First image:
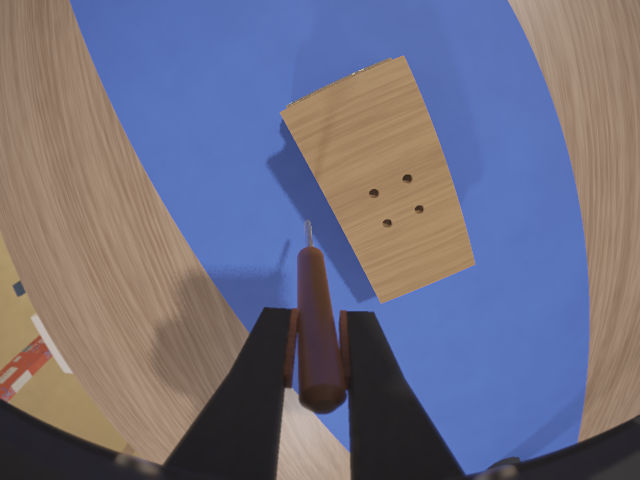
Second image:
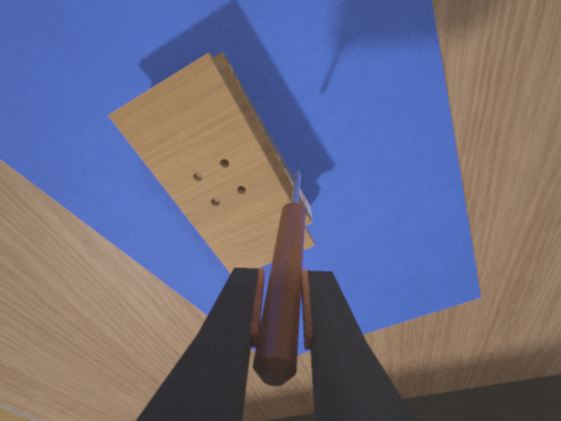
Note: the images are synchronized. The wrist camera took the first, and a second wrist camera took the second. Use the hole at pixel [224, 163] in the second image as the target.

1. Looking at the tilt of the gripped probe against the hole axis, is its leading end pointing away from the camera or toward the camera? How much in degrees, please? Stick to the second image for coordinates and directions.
Toward, 5°
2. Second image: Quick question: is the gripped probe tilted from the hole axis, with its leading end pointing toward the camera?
Yes
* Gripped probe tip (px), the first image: (307, 219)
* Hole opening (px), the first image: (387, 223)
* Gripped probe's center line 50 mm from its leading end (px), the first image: (312, 285)
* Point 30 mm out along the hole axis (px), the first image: (401, 262)
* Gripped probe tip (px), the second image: (298, 170)
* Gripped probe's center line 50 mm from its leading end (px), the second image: (290, 241)
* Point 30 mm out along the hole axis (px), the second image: (207, 191)
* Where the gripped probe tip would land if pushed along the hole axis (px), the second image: (298, 168)
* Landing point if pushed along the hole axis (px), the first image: (307, 217)
